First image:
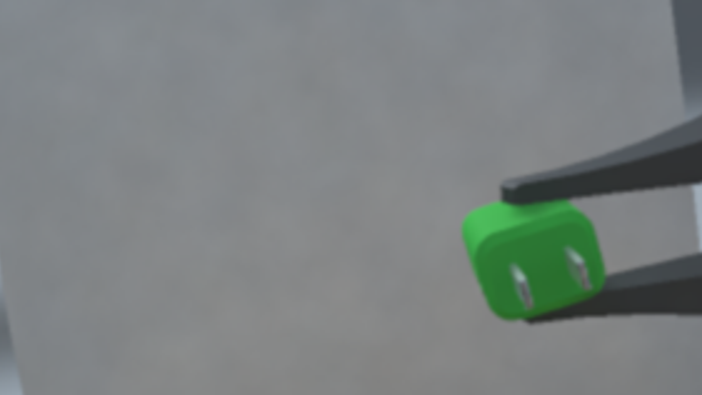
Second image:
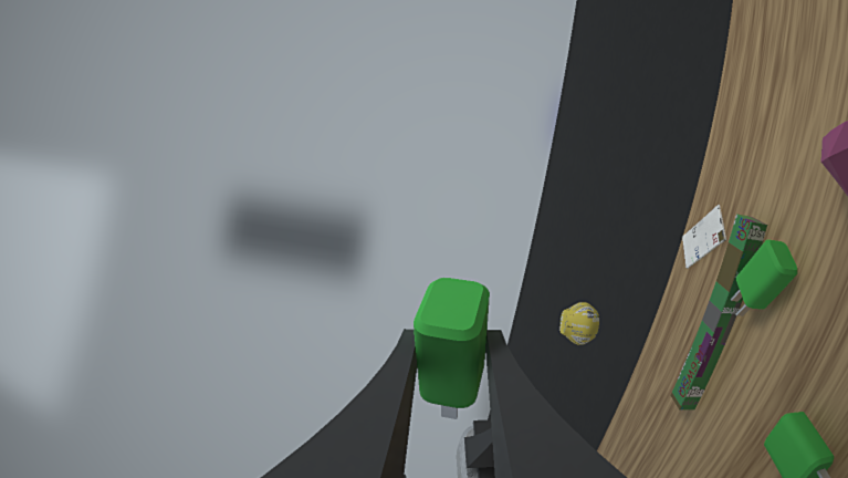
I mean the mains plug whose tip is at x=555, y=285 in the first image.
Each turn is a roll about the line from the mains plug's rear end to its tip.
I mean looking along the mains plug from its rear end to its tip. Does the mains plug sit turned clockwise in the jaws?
yes
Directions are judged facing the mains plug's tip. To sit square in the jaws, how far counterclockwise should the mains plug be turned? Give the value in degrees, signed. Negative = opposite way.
-12
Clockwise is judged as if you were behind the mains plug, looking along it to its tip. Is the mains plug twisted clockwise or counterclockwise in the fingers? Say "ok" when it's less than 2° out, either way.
clockwise
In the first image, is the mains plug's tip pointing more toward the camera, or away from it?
toward
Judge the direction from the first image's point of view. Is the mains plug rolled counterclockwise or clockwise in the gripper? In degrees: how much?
counterclockwise, 12°
